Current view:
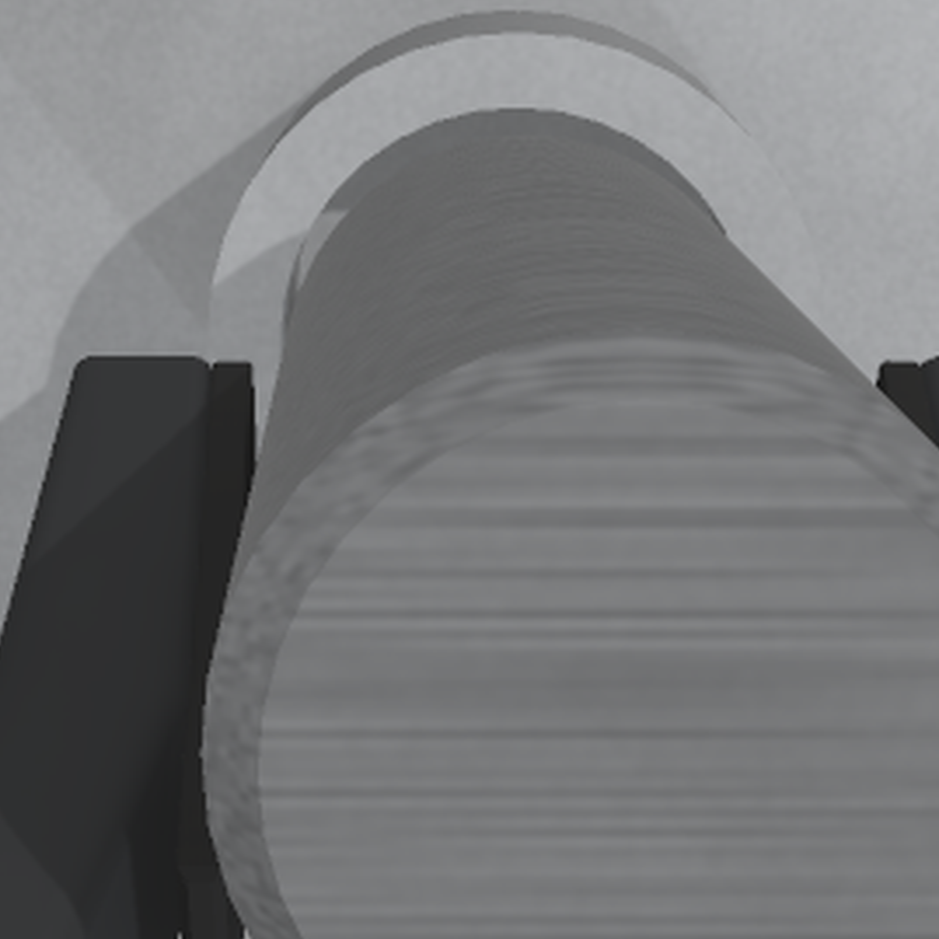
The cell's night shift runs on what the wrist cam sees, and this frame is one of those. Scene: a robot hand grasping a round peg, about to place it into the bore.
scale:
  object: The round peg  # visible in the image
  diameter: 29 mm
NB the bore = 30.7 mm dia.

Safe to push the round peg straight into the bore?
Yes. It's lined up and straight, so push it straight in.
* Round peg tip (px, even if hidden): (522, 369)
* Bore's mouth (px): (515, 342)
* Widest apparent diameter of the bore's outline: 471 px
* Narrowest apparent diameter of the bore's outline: 458 px
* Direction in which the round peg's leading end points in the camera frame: [0.00, -0.16, 0.99]
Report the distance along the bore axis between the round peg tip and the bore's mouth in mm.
Can't tell exactly from nearly end-on: roughly 4 to 22 mm. A side view would settle it.
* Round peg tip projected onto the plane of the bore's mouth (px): (519, 334)
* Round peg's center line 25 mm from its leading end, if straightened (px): (531, 468)
